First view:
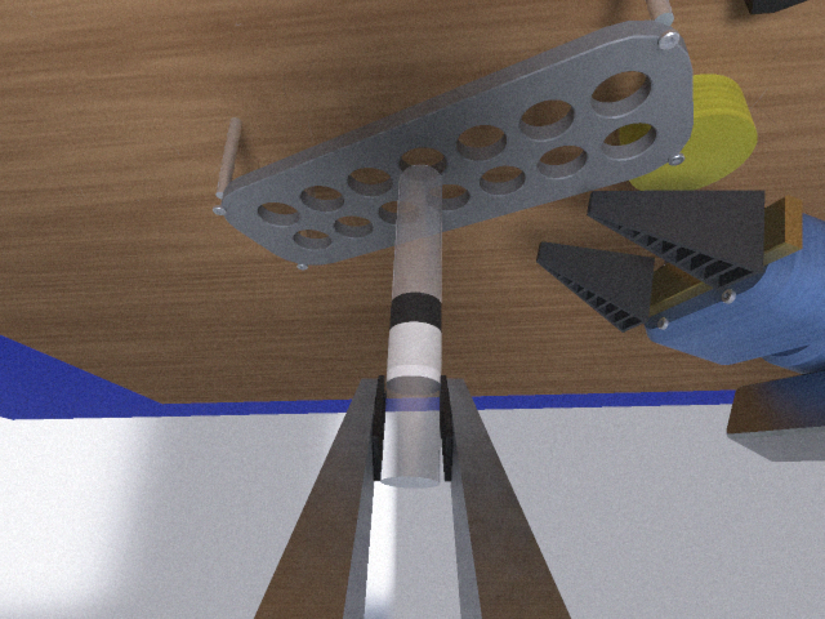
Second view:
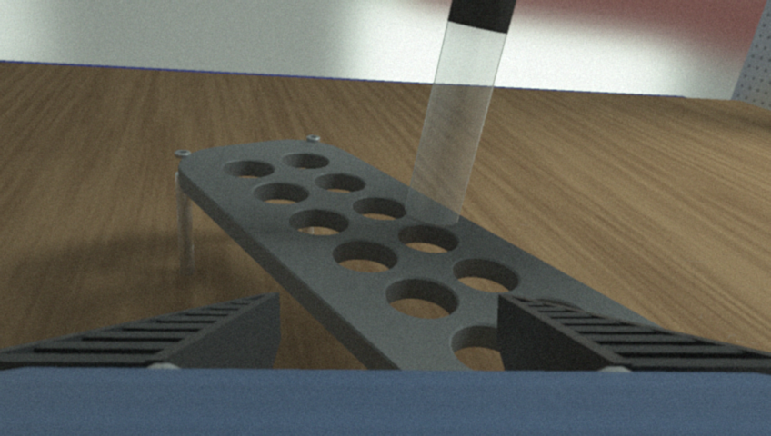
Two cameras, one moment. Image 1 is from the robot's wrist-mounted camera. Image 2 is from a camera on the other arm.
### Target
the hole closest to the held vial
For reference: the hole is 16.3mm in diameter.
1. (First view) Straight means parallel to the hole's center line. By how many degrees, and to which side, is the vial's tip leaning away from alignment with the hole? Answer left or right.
2 degrees, right

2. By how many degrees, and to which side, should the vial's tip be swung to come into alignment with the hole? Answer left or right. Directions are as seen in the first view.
2 degrees, left

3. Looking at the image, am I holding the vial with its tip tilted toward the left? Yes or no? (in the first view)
No

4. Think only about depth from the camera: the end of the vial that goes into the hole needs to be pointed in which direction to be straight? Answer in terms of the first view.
Toward the camera

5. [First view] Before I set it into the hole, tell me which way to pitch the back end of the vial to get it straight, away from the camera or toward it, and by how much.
Away from the camera by 5°

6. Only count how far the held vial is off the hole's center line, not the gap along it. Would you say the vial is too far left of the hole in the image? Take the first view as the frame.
Yes
